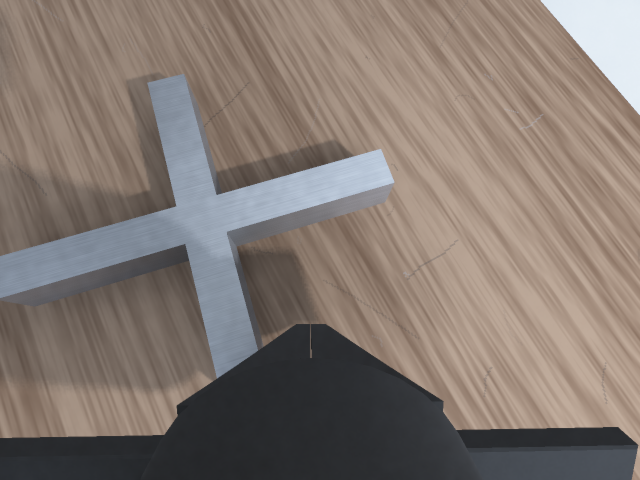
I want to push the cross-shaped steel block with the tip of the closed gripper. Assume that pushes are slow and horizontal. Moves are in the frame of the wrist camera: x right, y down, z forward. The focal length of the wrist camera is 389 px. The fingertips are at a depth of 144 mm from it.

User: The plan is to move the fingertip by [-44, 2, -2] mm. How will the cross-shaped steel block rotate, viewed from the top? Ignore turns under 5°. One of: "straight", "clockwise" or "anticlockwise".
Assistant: clockwise
